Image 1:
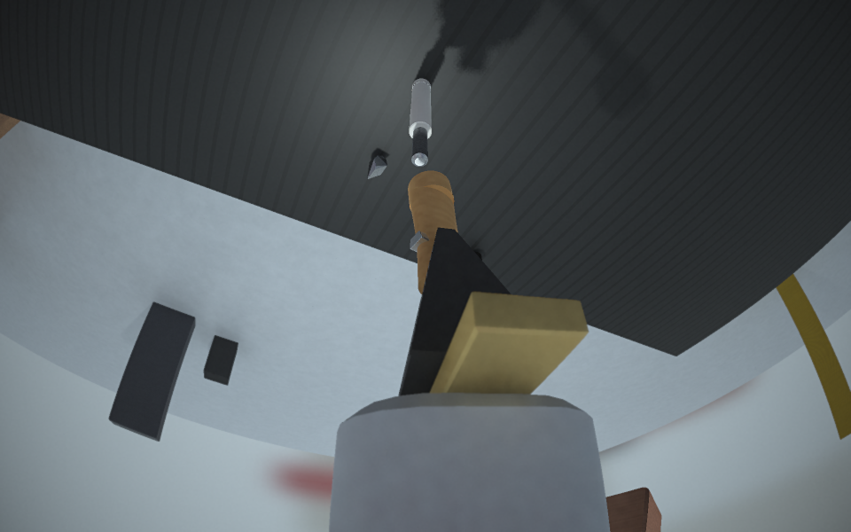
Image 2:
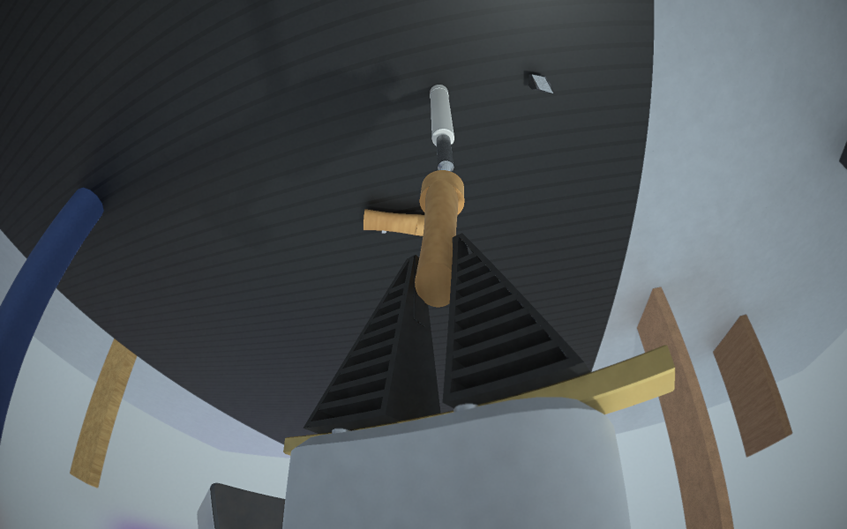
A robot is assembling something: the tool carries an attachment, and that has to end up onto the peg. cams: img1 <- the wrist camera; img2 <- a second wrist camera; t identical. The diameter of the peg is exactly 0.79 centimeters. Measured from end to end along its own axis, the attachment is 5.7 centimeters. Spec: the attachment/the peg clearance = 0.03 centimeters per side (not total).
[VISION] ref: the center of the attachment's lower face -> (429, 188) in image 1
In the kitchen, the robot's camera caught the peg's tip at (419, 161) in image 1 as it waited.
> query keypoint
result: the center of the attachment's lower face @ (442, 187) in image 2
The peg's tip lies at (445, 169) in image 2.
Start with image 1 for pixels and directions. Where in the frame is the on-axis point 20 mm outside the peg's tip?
(419, 186)
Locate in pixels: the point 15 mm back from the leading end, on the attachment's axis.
(433, 209)
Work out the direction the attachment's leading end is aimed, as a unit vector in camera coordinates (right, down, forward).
[-0.09, -0.74, 0.67]
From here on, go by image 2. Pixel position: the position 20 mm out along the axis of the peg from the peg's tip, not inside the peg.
(447, 194)
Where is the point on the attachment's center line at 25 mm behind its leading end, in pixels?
(440, 223)
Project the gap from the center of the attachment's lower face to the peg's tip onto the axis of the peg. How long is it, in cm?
2.01 cm
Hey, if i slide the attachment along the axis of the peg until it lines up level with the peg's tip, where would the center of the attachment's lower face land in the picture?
(441, 163)
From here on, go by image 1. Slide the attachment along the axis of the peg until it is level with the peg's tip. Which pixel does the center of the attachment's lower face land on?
(428, 163)
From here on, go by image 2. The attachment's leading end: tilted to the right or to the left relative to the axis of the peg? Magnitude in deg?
4 deg right
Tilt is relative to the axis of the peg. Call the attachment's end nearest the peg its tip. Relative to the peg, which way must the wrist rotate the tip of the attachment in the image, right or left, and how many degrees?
Left, 4 degrees
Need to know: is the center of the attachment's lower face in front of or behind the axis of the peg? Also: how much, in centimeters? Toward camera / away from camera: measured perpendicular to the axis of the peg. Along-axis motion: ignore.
0.39 cm in front
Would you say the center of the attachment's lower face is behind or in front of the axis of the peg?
in front
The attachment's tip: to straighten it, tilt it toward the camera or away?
Toward, by 4°.
